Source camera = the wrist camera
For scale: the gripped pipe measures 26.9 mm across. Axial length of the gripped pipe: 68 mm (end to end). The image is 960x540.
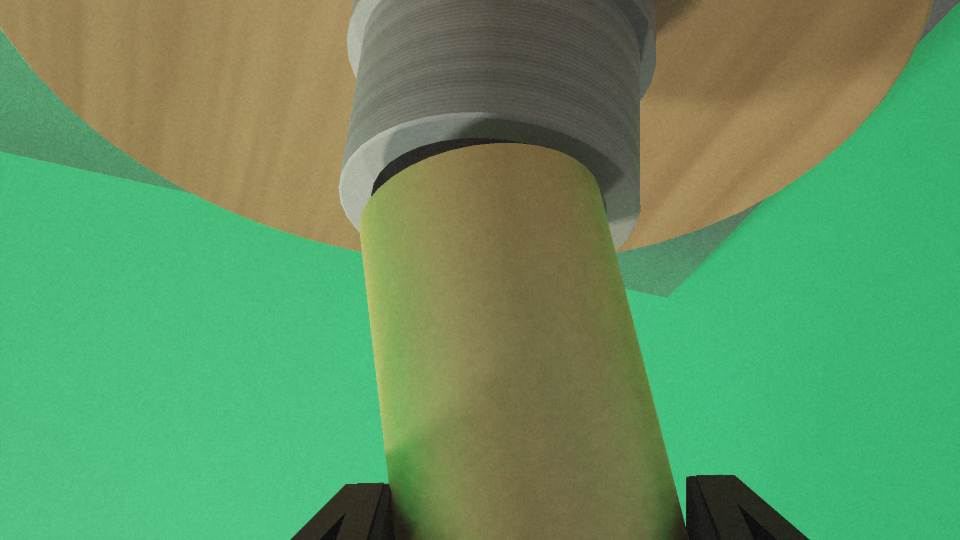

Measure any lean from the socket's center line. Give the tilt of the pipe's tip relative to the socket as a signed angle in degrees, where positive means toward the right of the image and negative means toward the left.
-13°
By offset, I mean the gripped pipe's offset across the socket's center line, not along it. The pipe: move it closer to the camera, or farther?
Farther
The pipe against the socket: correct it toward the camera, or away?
away
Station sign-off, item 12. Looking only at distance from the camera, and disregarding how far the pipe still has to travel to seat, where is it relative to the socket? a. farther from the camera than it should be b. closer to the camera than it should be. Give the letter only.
b
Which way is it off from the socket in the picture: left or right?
Left
